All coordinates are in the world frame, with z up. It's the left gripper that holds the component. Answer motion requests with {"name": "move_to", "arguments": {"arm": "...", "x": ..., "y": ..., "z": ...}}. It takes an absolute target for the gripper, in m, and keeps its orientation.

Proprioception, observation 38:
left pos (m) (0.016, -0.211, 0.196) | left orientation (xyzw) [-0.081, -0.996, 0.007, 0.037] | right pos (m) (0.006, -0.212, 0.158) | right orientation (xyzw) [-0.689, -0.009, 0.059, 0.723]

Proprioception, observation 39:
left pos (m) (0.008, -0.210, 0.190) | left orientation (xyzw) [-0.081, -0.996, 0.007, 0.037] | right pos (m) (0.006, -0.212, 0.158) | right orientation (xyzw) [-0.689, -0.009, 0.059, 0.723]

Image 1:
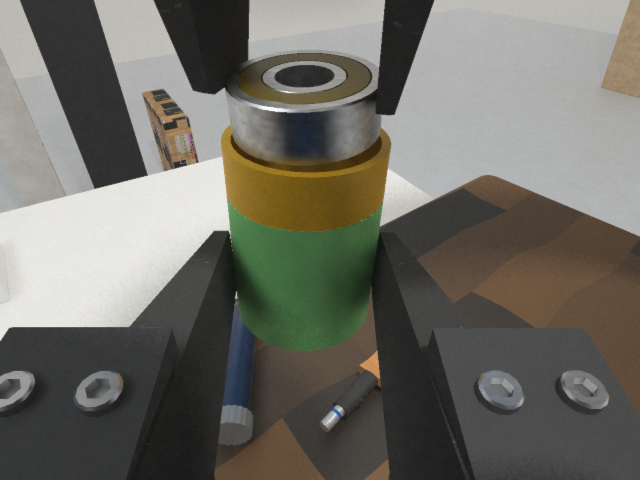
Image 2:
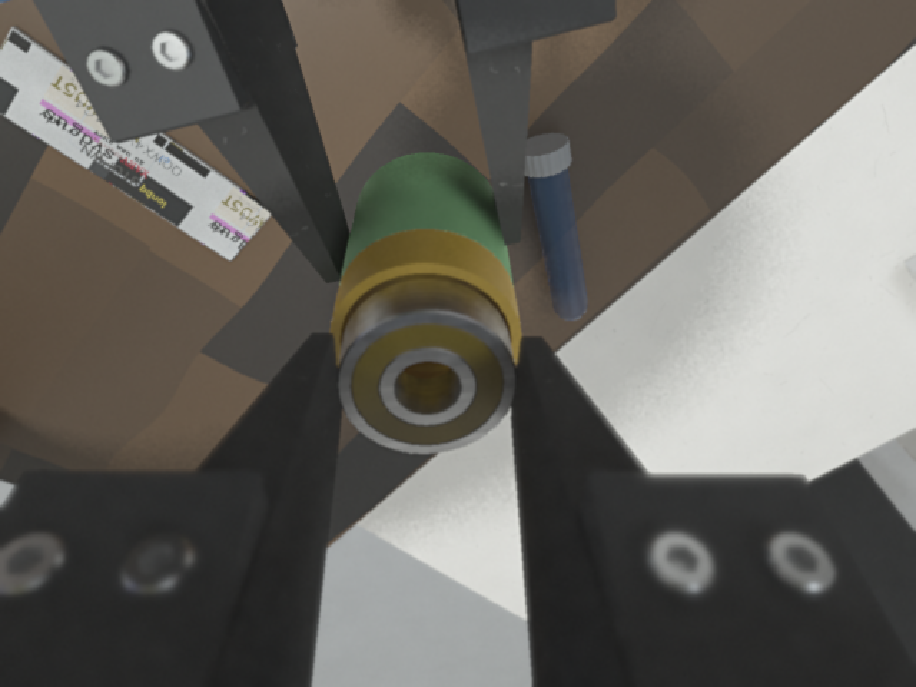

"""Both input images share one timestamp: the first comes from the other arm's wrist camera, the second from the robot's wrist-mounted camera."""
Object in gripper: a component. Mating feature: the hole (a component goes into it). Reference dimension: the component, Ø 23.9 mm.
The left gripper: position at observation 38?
(0.016, -0.211, 0.196)
